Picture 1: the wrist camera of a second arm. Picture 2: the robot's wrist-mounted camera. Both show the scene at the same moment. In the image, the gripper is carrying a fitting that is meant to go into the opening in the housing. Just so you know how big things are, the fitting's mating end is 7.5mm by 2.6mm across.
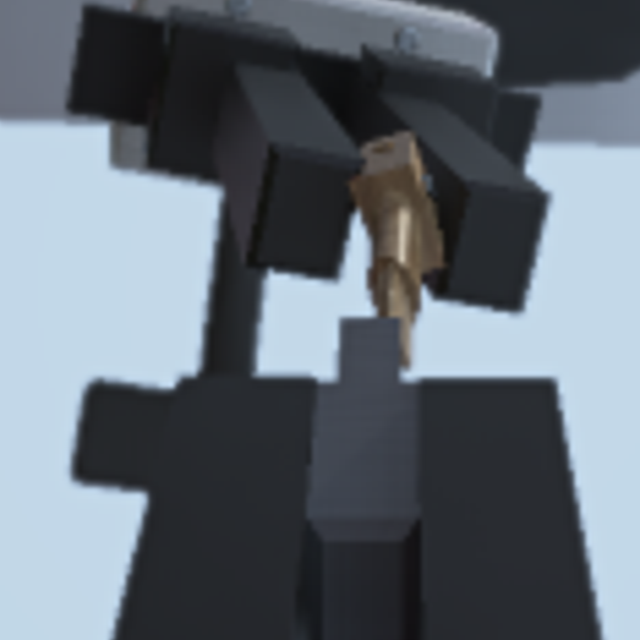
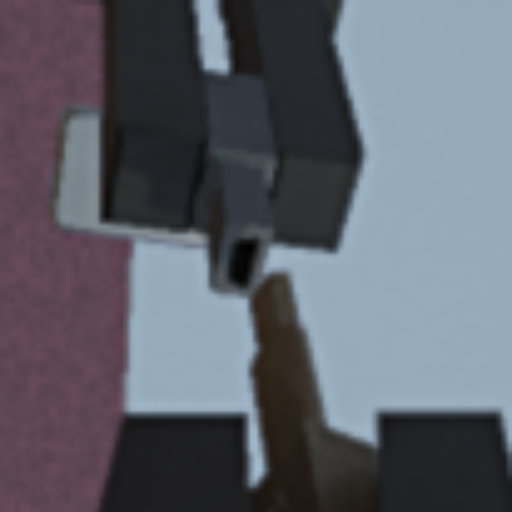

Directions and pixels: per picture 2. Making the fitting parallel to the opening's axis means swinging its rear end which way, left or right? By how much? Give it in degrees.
Left, 1 degree
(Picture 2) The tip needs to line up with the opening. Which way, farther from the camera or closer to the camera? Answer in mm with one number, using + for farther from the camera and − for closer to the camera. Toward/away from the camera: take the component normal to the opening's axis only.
1.4
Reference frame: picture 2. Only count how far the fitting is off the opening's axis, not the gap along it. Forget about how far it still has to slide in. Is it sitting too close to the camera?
Yes
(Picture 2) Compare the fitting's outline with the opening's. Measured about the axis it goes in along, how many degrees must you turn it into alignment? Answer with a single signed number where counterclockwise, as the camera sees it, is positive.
+18 degrees
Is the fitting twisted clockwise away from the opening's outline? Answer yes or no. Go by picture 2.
Yes
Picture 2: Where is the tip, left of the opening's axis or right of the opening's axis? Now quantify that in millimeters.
Right, 2.6 mm
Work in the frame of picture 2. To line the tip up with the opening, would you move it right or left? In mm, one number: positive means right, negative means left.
-2.6
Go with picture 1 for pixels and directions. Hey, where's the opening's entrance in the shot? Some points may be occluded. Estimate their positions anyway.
(370, 365)
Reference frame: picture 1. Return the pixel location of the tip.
(390, 345)
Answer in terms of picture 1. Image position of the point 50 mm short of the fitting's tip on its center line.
(399, 183)
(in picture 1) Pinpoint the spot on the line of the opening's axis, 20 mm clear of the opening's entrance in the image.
(373, 283)
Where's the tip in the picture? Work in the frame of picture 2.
(266, 289)
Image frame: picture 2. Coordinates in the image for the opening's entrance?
(242, 262)
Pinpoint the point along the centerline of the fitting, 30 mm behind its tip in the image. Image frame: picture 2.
(296, 448)
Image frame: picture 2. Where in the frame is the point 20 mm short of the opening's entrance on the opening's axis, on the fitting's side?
(254, 357)
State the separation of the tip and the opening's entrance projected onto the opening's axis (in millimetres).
8.6 mm
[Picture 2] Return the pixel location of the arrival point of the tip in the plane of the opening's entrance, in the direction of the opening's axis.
(261, 250)
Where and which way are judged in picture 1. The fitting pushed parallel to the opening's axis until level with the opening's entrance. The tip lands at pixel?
(390, 383)
